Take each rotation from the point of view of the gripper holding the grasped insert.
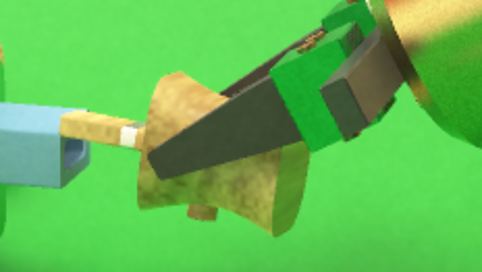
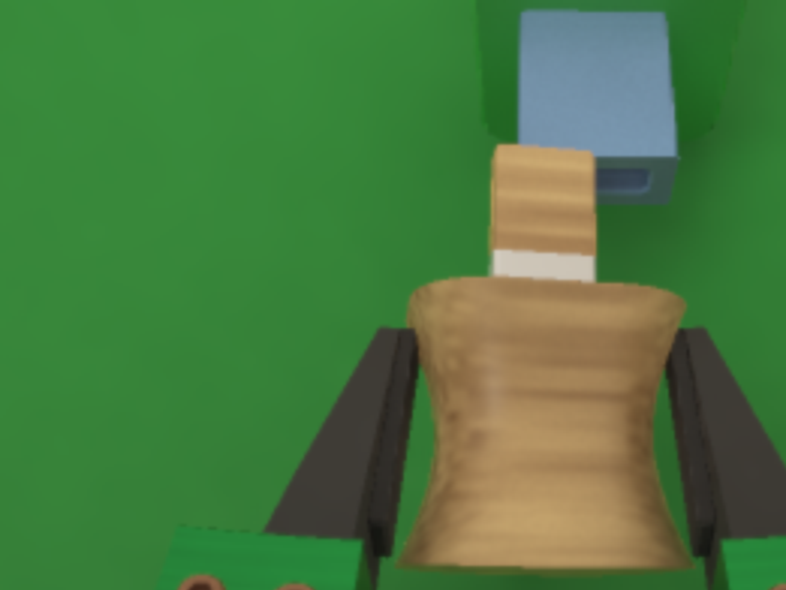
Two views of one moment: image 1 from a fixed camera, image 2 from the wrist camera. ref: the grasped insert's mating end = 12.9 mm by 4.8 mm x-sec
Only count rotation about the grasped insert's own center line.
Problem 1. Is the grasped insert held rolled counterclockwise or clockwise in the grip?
clockwise
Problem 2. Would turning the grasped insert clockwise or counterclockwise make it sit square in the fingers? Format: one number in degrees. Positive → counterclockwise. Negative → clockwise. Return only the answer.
9.9
